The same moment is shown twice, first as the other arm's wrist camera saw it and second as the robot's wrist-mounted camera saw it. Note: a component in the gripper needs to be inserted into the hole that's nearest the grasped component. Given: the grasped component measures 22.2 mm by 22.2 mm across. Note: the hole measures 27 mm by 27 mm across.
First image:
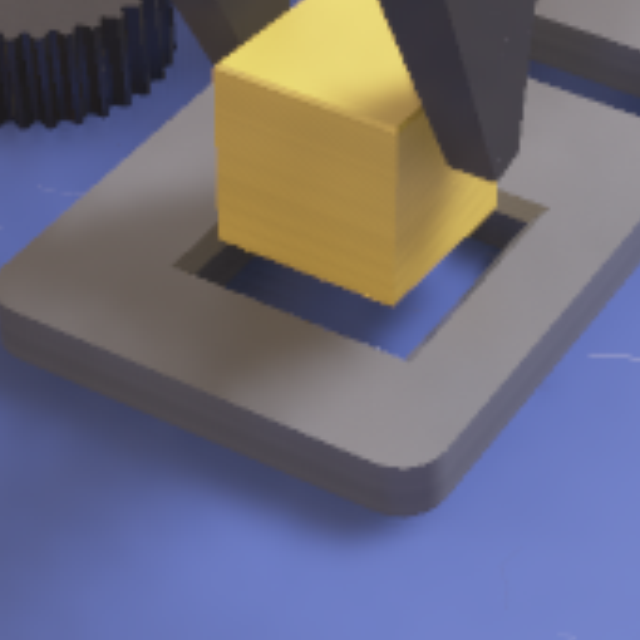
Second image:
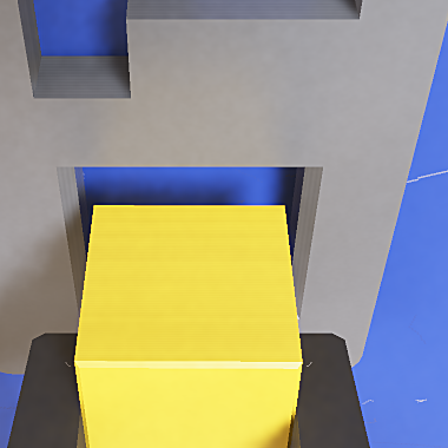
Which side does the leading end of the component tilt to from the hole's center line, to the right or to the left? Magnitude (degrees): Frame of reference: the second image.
0°
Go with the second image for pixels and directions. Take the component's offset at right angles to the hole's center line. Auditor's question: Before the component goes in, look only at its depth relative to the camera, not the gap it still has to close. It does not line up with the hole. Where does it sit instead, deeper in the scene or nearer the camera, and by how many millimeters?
Deeper in the scene, 0.7 mm
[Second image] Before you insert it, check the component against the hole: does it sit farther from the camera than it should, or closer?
Farther
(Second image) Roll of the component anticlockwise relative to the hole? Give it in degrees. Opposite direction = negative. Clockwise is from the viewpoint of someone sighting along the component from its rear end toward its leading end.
0
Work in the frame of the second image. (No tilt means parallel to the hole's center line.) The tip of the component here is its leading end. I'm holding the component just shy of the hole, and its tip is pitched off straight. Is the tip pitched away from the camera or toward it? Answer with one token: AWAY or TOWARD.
AWAY
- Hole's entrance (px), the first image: [363, 236]
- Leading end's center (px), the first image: [359, 225]
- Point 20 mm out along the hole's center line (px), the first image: [359, 89]
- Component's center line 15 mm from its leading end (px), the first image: [361, 110]
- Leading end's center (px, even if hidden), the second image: [189, 266]
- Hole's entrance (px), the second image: [189, 250]
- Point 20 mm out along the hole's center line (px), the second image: [189, 394]
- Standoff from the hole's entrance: 2.0 mm
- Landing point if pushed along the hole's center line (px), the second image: [189, 253]
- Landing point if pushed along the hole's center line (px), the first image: [359, 240]
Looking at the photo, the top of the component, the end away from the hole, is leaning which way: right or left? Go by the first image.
right
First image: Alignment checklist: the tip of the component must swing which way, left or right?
right
